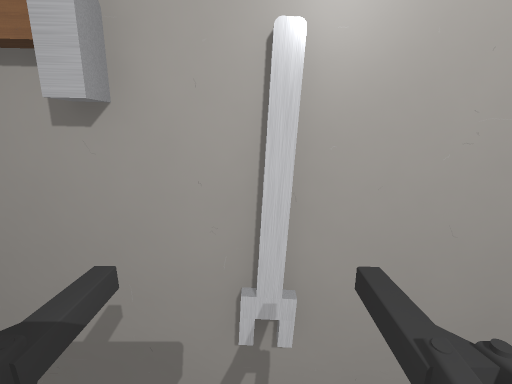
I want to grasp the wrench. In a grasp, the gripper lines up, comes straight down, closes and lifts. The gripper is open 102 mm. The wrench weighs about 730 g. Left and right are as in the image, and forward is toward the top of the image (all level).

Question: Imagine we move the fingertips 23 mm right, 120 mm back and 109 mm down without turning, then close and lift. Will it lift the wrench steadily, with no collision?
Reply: No.
